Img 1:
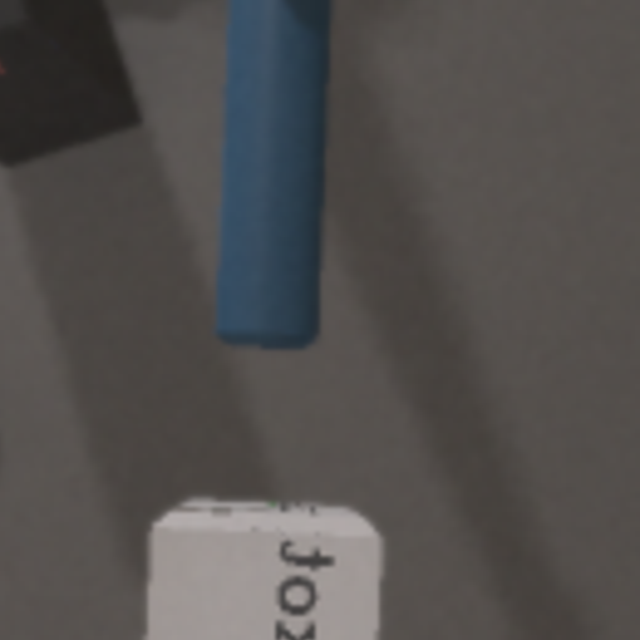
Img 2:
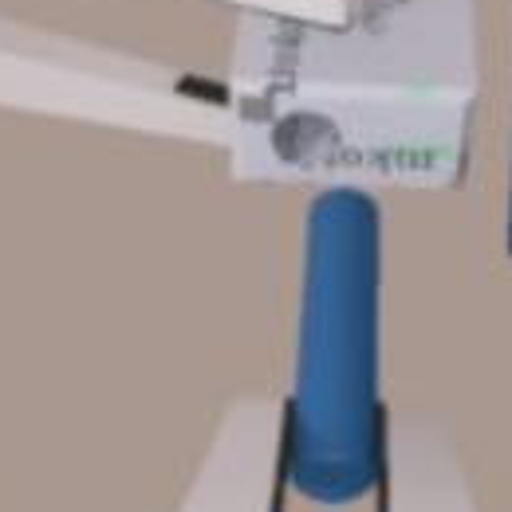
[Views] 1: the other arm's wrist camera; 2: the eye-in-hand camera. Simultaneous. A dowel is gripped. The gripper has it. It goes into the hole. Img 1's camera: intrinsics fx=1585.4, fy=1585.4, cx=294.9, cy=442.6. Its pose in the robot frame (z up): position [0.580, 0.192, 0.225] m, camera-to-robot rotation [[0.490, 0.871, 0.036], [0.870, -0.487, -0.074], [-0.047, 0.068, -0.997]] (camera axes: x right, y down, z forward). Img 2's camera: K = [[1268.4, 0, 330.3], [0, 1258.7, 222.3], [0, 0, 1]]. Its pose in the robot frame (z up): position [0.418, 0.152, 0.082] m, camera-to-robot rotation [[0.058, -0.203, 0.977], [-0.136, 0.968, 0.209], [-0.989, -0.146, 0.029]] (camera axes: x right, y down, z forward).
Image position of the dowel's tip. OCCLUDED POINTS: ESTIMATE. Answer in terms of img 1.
[266, 345]

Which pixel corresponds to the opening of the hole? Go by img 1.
[263, 509]

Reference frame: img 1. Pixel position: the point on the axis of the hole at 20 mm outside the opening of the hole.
[274, 274]

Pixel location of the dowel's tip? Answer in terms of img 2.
[344, 210]

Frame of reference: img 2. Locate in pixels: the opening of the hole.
[306, 138]

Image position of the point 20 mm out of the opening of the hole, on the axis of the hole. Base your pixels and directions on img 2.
[297, 241]

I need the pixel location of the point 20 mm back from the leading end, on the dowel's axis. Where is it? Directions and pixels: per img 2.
[338, 326]

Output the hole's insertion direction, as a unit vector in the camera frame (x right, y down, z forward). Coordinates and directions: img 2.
[0.04, -0.69, 0.72]

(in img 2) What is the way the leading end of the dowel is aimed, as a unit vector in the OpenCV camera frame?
[0.04, -0.69, 0.72]

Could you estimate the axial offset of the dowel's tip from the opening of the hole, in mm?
14 mm

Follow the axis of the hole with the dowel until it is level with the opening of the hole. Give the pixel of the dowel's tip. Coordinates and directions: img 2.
[347, 138]

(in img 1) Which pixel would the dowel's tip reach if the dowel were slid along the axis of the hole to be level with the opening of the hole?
[258, 507]

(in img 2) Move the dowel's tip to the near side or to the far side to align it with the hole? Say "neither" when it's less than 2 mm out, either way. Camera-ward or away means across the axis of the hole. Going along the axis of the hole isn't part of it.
neither

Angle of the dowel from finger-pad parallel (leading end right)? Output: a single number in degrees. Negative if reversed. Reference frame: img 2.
0

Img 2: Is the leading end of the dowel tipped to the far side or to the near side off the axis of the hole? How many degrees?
0°

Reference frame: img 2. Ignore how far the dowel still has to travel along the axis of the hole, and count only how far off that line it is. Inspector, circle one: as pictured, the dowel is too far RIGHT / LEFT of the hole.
Right

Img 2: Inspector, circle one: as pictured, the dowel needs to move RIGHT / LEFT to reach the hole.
Left
